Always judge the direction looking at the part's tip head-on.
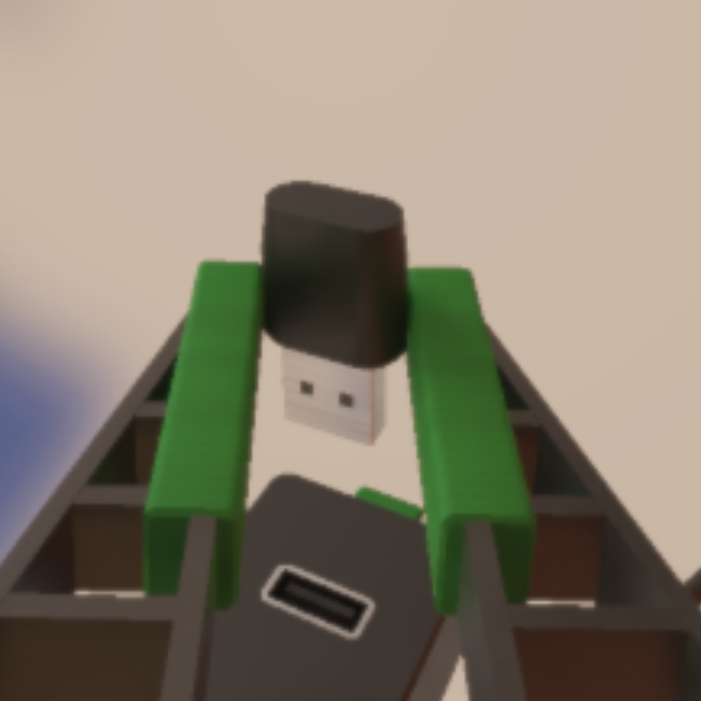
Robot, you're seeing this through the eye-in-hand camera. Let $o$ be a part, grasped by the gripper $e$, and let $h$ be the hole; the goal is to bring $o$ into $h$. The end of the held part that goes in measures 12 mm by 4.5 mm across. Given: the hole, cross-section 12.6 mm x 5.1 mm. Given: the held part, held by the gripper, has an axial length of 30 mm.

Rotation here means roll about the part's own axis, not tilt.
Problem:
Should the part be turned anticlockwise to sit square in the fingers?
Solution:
No
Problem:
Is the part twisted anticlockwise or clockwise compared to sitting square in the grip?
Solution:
Anticlockwise
